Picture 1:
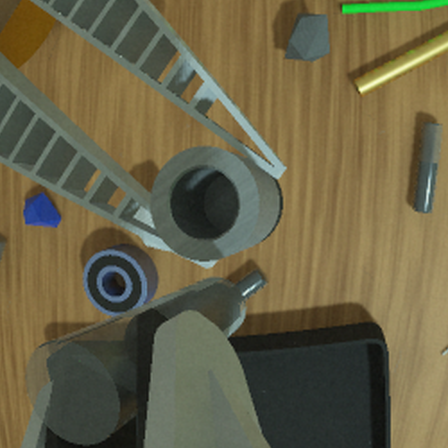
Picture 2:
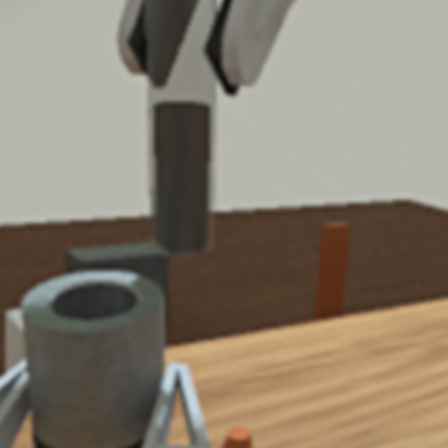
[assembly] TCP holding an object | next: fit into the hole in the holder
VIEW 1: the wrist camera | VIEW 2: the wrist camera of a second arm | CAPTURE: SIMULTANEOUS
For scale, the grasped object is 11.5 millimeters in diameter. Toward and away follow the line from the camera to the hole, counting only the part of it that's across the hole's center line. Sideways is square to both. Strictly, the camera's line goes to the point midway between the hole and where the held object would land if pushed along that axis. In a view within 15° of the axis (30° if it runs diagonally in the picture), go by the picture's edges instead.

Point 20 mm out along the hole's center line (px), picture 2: (88, 182)
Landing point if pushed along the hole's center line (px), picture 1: (223, 302)
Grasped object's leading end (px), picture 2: (182, 247)
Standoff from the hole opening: 0.35 cm
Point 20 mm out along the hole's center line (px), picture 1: (159, 204)
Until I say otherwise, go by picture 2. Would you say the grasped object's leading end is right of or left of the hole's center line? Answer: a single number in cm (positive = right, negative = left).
1.51
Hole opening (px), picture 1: (202, 203)
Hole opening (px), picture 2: (94, 298)
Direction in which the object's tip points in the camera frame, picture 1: [0.39, 0.12, 0.91]
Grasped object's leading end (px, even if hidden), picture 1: (217, 306)
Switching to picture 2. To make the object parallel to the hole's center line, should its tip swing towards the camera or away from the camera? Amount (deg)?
1° towards
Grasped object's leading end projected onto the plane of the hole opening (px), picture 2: (182, 265)
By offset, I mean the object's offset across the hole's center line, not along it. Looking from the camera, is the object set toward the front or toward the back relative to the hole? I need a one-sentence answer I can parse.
It is set toward the back.
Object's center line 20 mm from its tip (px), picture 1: (174, 333)
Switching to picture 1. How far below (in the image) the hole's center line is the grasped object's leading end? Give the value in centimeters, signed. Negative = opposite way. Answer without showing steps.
1.94
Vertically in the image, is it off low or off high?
Low
